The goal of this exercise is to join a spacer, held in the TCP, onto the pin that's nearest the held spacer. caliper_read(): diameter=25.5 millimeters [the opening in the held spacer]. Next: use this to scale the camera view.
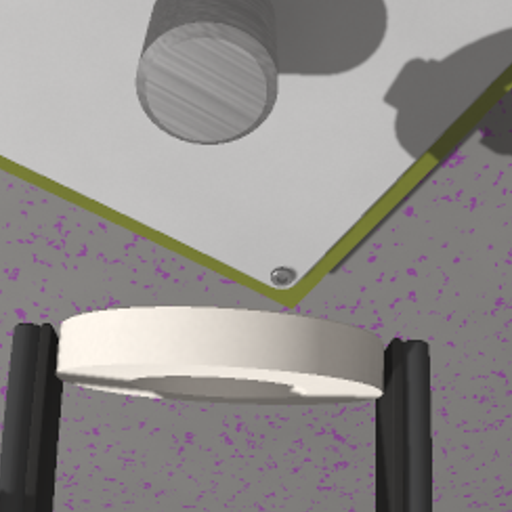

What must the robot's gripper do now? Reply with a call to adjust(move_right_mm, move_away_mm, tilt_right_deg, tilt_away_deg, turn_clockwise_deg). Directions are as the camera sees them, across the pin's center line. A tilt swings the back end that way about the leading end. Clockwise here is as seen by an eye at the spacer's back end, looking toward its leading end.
adjust(-5.0, -14.8, 0, -33, 0)
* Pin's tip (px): (206, 91)
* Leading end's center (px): (221, 338)
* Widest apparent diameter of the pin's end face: 121 px
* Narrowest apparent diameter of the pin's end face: 103 px
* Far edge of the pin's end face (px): (203, 141)
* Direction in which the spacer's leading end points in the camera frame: [0.05, -0.99, 0.16]
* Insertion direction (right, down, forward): [0.01, -0.74, 0.68]
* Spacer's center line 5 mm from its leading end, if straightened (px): (220, 365)
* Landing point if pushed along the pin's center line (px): (229, 163)
